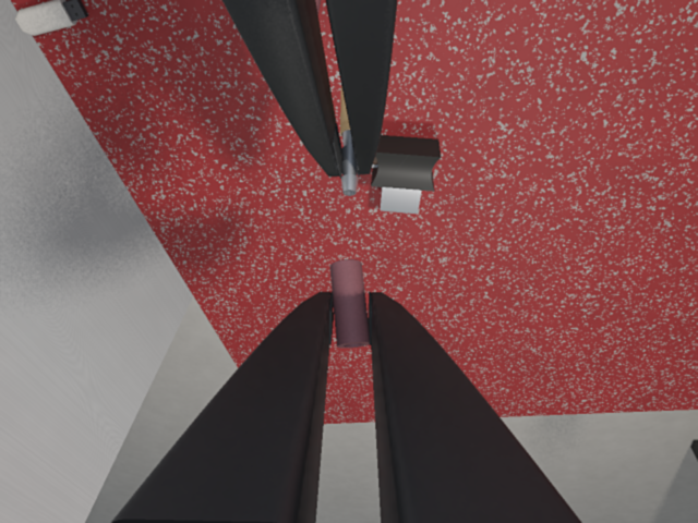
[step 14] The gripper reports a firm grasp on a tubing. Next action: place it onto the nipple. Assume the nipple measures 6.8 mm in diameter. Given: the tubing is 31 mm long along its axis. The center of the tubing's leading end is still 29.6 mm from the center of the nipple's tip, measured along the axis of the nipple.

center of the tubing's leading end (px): (345, 264)
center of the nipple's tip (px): (349, 192)
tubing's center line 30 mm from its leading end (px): (353, 343)
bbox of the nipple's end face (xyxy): [342, 189, 356, 195]
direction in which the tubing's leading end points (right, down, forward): [-0.09, -0.94, 0.32]
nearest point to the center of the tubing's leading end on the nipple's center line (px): (348, 263)
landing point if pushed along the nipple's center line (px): (346, 193)
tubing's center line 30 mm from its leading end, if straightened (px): (344, 344)

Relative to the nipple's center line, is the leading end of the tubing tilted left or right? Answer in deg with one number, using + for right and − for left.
-6

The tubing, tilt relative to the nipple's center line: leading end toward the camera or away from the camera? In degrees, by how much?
0°
